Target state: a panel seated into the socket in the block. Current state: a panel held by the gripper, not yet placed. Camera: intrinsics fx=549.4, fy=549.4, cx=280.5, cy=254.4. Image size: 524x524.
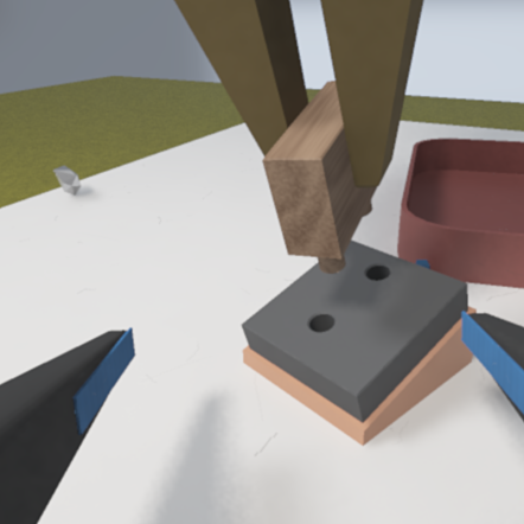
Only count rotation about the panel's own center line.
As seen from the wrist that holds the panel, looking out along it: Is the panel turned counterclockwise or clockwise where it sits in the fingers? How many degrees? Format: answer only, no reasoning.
0.0°
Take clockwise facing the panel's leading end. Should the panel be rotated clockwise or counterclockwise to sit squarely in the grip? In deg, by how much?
0.0°
